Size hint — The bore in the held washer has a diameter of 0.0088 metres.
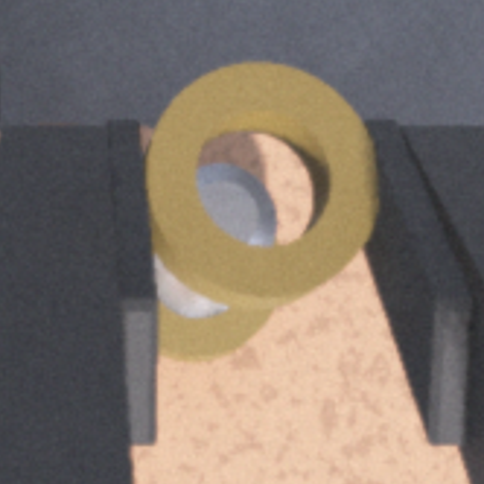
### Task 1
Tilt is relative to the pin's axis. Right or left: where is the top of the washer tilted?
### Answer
right

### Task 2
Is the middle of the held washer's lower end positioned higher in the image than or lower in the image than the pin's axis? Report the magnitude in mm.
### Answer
lower, 0.4 mm

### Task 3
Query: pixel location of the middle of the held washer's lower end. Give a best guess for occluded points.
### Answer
[248, 195]

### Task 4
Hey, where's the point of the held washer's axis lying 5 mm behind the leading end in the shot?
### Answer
[259, 181]

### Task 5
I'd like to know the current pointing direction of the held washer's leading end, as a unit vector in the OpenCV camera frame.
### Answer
[-0.06, 0.36, 0.93]

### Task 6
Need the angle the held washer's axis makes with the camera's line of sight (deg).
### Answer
14 deg

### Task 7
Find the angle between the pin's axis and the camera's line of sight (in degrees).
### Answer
10 deg

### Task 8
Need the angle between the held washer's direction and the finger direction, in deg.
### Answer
36 deg

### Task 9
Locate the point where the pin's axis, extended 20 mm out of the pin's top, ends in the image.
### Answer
[249, 165]

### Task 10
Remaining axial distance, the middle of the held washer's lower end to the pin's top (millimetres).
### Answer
Unclear when looking along the axis: probably 9 to 24 mm. A look from the side would settle it.

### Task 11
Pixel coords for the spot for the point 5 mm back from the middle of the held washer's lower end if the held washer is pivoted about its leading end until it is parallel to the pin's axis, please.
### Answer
[255, 182]

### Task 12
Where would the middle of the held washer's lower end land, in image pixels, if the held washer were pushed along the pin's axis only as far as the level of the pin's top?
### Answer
[233, 221]

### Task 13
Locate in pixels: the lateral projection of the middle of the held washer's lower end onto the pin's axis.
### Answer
[237, 189]

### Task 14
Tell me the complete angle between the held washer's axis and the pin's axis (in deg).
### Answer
3 deg
